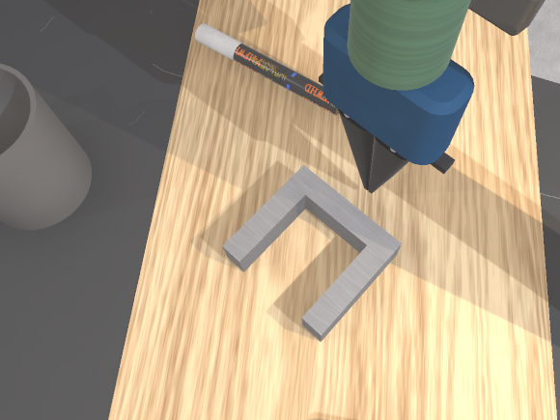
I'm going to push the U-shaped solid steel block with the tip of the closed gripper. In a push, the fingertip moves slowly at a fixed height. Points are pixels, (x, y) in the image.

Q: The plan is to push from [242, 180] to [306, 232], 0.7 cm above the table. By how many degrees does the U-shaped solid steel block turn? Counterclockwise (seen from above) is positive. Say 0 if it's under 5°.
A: 0
